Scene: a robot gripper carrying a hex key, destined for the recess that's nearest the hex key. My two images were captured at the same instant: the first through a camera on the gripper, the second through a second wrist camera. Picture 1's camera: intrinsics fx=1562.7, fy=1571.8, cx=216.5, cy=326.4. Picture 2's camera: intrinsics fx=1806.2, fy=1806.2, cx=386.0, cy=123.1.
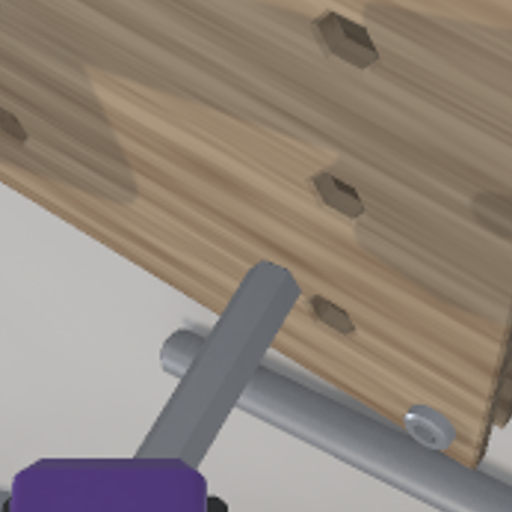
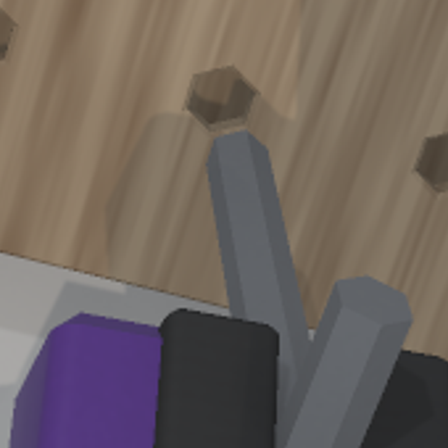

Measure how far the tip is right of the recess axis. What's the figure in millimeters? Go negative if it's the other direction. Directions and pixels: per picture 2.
+0.5
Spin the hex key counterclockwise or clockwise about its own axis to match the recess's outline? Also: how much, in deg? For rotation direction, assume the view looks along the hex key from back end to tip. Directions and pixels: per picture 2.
clockwise, 0.7°
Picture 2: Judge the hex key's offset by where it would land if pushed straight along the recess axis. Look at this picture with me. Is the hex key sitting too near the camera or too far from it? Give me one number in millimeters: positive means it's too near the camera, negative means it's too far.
-1.0 mm
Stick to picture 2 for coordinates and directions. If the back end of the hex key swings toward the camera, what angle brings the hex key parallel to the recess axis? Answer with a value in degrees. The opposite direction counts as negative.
+10.4
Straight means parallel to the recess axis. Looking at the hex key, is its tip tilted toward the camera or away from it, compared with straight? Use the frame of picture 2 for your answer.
toward
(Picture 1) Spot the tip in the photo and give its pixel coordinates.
(276, 278)
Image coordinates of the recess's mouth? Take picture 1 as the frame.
(336, 198)
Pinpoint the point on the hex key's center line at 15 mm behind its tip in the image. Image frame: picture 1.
(197, 409)
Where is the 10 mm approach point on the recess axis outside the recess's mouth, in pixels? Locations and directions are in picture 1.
(273, 276)
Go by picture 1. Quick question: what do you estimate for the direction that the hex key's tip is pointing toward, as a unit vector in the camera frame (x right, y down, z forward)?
[0.45, -0.73, 0.51]
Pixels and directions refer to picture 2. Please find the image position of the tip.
(236, 154)
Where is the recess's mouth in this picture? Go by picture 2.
(221, 102)
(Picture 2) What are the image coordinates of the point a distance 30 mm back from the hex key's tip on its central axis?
(280, 382)
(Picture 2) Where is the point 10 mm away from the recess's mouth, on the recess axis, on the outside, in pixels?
(227, 141)
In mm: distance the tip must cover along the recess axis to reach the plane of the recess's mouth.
10.5 mm
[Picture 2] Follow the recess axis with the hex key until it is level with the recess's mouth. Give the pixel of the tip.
(229, 112)
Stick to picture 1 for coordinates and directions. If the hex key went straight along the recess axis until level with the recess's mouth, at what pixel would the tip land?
(343, 196)
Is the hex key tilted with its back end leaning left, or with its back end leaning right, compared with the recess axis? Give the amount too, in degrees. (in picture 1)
right, 6.8°
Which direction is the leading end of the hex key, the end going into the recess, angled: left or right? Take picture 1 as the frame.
left
